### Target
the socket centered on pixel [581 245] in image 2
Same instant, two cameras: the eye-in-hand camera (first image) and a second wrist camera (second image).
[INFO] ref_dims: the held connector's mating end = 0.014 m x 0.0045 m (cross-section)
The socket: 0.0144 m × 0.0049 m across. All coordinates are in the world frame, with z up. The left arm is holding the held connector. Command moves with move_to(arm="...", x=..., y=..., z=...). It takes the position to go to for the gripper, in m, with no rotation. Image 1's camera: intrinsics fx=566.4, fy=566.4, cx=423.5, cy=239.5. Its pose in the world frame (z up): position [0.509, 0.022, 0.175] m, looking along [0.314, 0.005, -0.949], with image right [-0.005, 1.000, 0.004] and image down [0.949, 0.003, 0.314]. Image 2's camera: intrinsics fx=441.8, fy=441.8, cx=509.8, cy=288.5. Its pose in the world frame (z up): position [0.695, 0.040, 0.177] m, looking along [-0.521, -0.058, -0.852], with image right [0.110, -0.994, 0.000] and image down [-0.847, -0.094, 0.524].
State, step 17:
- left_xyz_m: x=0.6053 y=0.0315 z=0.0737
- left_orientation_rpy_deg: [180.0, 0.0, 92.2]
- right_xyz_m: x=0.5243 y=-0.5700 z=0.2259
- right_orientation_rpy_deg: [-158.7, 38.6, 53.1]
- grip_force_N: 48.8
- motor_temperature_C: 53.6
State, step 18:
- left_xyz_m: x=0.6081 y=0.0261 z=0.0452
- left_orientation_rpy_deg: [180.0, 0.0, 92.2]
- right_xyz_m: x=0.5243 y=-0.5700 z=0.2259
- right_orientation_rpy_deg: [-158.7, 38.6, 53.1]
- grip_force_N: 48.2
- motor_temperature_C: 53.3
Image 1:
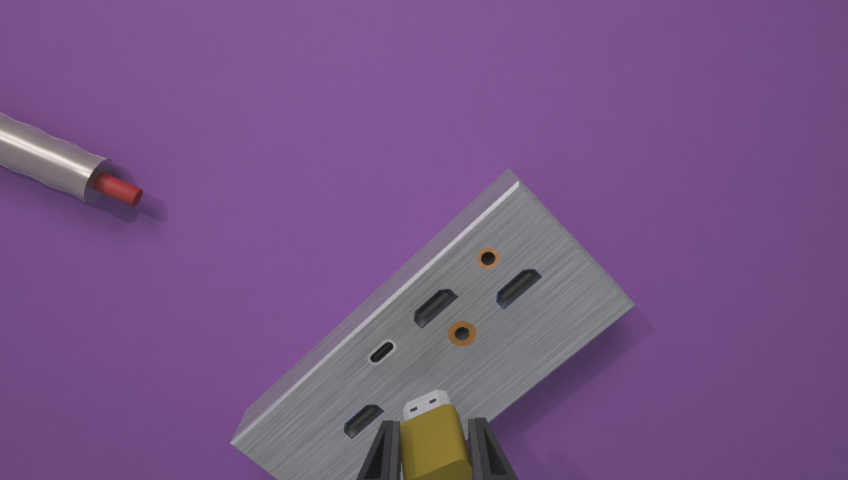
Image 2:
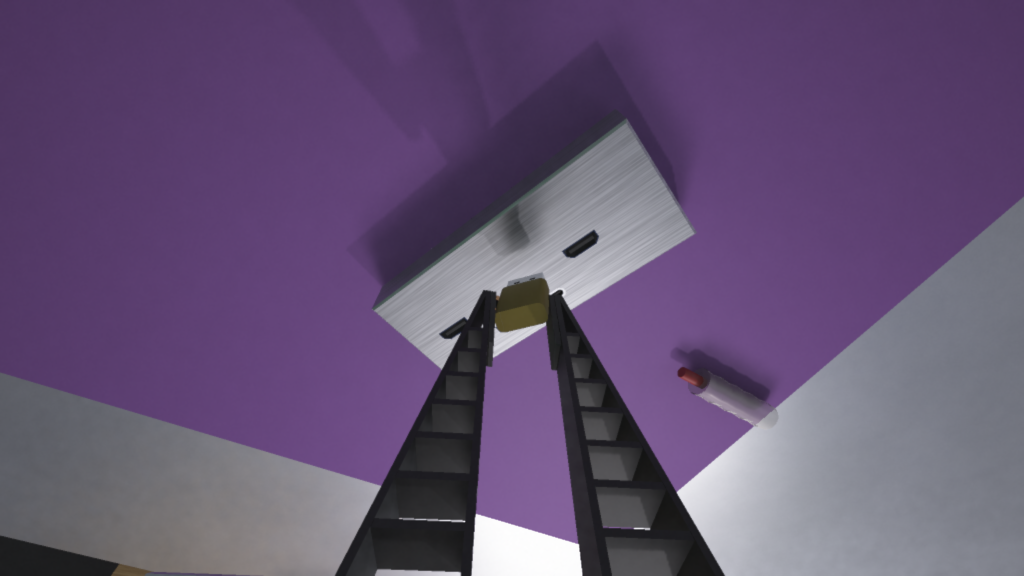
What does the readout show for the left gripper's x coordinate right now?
0.6081
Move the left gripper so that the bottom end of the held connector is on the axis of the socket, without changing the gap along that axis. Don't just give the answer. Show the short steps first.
Now at x=0.6081 y=0.0261 z=0.0452
Move by x=0.0133 y=-0.0202 z=0.0000
x: 0.6081 + 0.0133 = 0.6214
y: 0.0261 - 0.0202 = 0.0059
z: 0.0452 + 0.0000 = 0.0452
Final answer: move_to(arm="left", x=0.6214, y=0.0059, z=0.0452)
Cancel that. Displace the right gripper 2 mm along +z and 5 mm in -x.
move_to(arm="right", x=0.5193, y=-0.5700, z=0.2279)
